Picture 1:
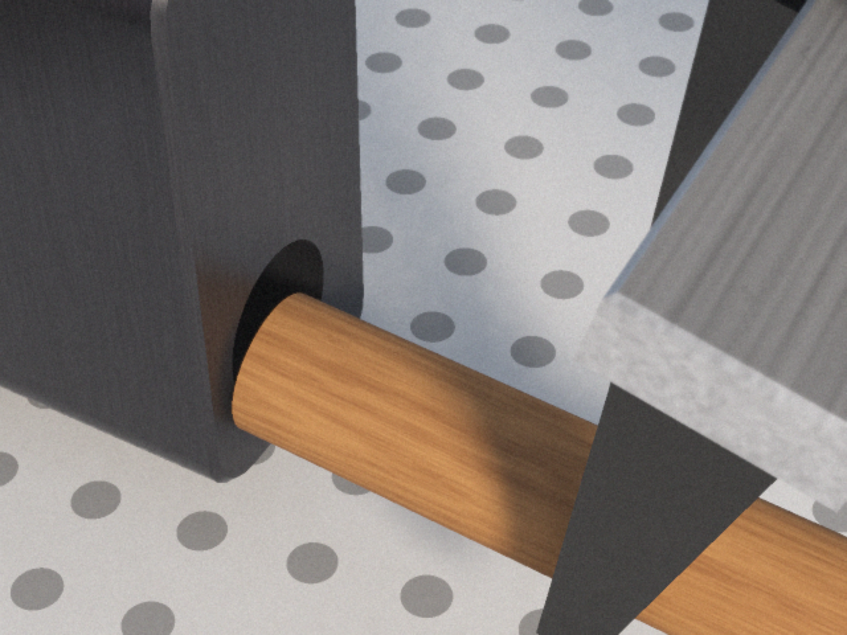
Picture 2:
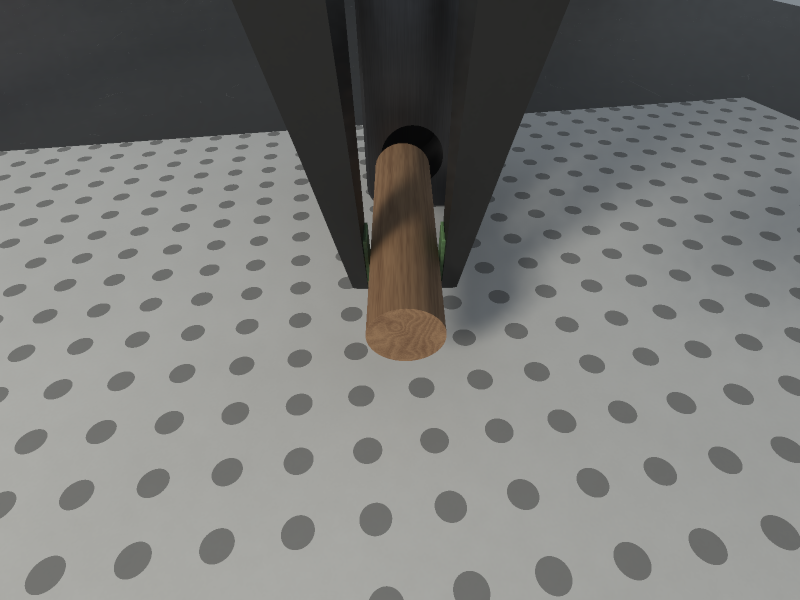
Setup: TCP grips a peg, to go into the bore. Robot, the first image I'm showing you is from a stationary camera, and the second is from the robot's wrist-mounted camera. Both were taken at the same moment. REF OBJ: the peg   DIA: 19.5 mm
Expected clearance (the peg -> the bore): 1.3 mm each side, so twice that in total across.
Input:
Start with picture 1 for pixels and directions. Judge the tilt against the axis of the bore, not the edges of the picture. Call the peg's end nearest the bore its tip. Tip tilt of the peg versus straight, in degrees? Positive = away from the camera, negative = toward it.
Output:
-4°

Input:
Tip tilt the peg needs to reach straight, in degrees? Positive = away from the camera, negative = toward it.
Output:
+4°

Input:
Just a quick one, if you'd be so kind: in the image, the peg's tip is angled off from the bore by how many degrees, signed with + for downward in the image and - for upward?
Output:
-3°

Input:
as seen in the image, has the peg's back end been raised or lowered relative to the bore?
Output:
it's been lowered.
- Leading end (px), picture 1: (273, 361)
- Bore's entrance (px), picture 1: (279, 319)
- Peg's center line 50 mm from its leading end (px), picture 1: (621, 523)
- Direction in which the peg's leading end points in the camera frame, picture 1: [-0.88, -0.39, 0.29]
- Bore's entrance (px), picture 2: (412, 156)
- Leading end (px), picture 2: (402, 168)
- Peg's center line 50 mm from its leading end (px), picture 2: (404, 258)
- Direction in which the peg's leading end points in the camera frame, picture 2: [-0.01, -0.71, 0.70]
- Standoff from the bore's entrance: 0.10 cm
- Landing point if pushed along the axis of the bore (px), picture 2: (402, 167)
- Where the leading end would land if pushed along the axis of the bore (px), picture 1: (267, 359)
